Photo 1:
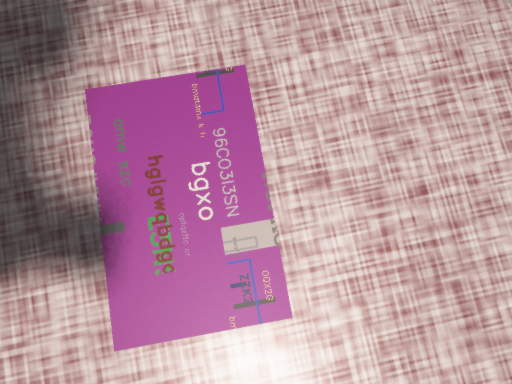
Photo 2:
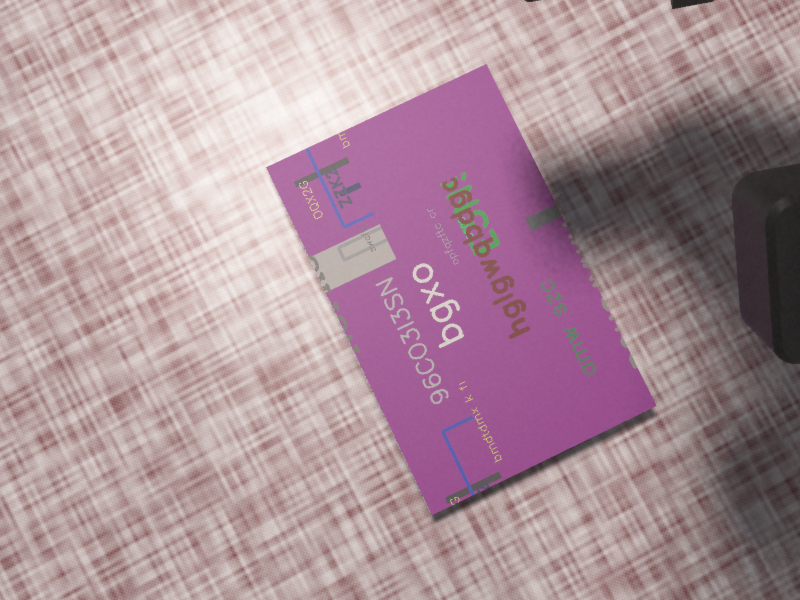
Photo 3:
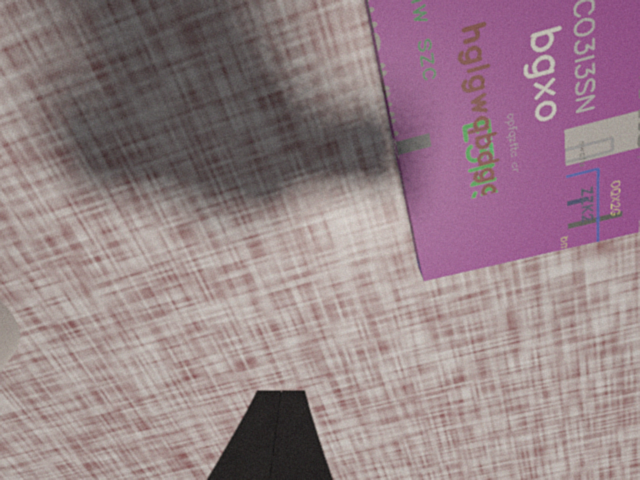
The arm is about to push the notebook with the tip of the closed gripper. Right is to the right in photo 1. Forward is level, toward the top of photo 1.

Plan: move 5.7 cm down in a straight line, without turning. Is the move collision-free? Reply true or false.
true
